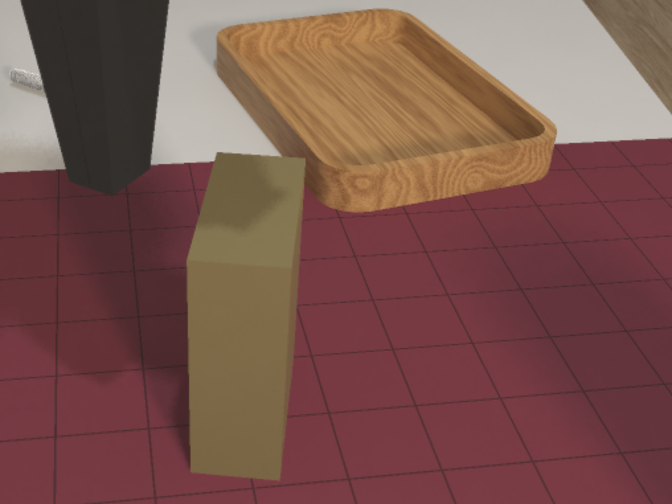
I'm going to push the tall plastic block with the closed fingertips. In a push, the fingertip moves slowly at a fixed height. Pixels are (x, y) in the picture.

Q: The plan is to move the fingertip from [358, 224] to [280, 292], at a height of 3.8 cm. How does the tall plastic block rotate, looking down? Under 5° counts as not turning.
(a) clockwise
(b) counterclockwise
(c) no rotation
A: c
